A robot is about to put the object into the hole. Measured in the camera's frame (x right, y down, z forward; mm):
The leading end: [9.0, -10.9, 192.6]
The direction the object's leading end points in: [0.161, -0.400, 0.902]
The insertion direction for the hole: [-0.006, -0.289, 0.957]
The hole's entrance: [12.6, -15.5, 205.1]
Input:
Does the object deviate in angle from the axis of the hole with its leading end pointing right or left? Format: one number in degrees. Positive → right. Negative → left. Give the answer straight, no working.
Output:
+10
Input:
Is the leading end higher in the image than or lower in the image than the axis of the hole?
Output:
lower
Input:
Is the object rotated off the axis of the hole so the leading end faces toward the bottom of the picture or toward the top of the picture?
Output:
up
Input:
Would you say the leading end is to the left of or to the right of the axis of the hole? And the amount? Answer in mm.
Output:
left, 3.7 mm
